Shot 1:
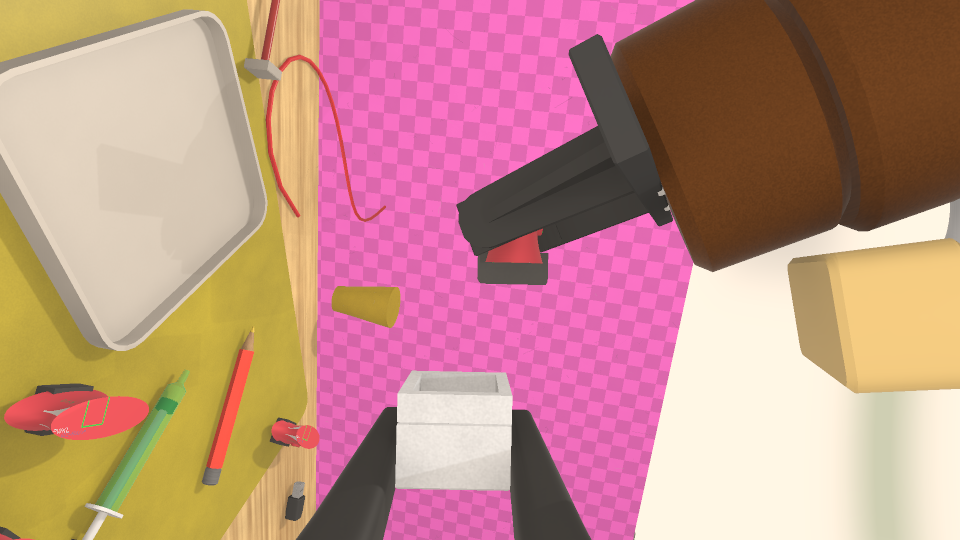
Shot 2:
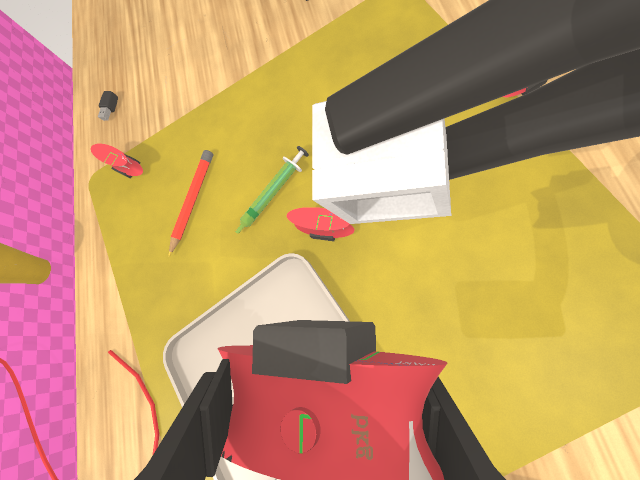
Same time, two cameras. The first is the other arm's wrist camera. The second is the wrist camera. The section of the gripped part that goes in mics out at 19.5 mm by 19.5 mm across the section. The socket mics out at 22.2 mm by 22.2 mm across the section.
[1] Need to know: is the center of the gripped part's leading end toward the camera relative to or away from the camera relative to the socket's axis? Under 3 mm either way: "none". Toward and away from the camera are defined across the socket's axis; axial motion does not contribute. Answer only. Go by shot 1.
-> away

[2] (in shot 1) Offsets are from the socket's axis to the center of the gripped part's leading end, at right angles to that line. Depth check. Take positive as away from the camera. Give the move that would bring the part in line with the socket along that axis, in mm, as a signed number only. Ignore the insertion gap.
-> -12.9

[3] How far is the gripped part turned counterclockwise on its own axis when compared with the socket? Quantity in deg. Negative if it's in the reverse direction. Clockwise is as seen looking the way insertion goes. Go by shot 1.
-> 2

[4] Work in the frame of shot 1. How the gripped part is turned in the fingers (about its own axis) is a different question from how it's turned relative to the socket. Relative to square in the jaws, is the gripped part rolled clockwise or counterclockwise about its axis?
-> counterclockwise

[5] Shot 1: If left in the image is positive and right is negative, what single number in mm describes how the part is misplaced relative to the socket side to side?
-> -14.6 mm

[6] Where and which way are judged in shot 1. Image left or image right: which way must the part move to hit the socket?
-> Image left
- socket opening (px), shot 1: [457, 382]
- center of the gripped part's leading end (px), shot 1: [510, 283]
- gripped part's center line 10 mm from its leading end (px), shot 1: [511, 250]
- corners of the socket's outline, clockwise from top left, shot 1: [421, 373], [495, 374], [498, 392], [412, 390]
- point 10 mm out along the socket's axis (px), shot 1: [458, 346]
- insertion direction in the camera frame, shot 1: [-0.03, 1.00, 0.00]
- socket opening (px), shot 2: [388, 208]
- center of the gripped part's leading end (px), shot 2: [318, 323]
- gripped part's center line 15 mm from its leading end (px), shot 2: [318, 398]
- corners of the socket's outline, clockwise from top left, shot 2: [330, 202], [430, 191], [437, 214], [357, 221]
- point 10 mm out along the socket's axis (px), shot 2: [389, 248]
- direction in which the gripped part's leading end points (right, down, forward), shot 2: [0.00, -0.99, 0.16]
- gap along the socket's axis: 27.4 mm
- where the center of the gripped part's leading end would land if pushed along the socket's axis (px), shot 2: [318, 198]
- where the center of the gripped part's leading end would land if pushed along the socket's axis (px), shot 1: [508, 373]
